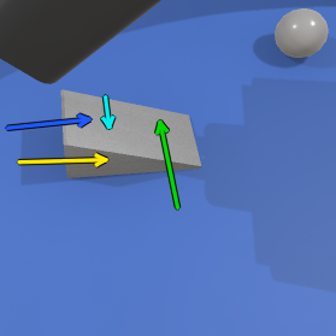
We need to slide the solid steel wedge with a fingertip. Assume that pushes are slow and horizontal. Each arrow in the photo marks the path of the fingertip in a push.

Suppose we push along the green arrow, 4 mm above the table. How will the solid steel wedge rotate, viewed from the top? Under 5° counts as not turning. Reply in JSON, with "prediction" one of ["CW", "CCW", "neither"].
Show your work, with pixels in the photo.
The push goes from [177, 207] to [160, 122].
In the photo, it goes mostly up.
The center of mass is at [112, 136]. Projected to the push's height, it's at [111, 144].
The push's line passes right of the center of mass.
Pushing up, right of the center of mass, turns it counterclockwise.
Answer: {"prediction": "CCW"}
